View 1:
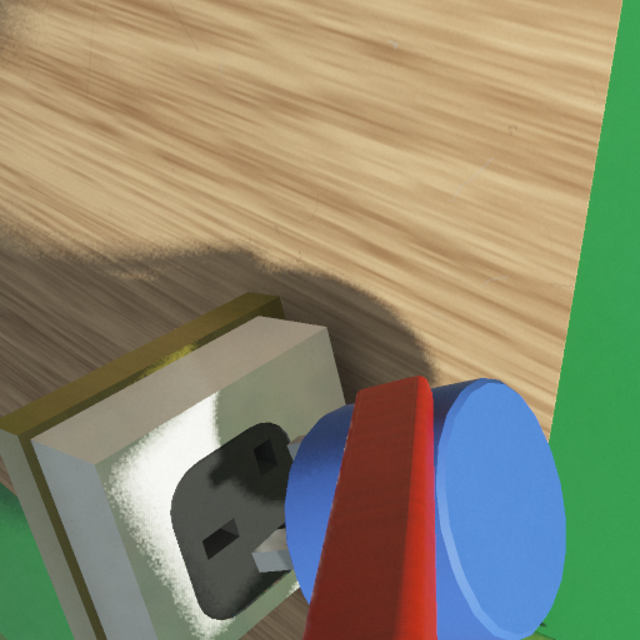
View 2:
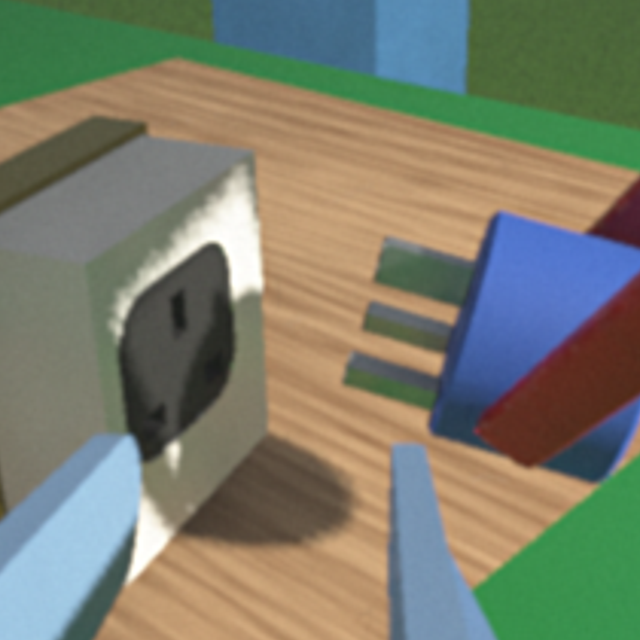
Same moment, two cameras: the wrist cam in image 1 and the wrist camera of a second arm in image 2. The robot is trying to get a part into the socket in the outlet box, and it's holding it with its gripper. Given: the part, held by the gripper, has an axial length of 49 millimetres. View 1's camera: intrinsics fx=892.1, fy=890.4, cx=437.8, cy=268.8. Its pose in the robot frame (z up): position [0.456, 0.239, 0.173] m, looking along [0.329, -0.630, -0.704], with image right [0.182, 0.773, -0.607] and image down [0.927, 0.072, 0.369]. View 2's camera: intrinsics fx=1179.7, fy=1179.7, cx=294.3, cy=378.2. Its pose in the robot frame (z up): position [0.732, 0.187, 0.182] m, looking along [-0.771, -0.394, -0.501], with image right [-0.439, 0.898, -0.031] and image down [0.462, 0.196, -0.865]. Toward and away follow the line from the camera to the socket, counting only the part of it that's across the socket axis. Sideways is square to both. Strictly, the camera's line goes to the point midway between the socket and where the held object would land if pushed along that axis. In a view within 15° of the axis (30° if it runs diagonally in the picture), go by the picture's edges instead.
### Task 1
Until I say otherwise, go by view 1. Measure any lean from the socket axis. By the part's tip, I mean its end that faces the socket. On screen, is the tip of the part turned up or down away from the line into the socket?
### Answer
down

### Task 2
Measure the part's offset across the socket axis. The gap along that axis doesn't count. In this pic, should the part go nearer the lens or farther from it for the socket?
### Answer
Farther

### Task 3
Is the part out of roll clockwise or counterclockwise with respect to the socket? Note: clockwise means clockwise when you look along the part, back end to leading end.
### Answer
clockwise

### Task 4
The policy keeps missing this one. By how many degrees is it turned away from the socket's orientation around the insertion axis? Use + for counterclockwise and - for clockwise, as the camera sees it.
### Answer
-3.6°
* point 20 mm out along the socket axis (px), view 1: (305, 542)
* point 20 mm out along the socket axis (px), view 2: (277, 371)
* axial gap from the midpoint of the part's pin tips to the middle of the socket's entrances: 31.6 mm
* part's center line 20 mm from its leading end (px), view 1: (372, 519)
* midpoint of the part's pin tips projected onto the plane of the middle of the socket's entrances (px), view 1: (191, 491)
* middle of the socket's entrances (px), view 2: (182, 350)
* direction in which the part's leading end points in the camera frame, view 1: [-0.83, 0.23, 0.50]
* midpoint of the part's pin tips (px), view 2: (368, 295)
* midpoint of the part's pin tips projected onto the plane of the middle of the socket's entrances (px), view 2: (216, 267)
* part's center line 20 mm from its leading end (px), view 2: (474, 326)
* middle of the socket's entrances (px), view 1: (246, 519)
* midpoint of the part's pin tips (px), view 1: (289, 528)
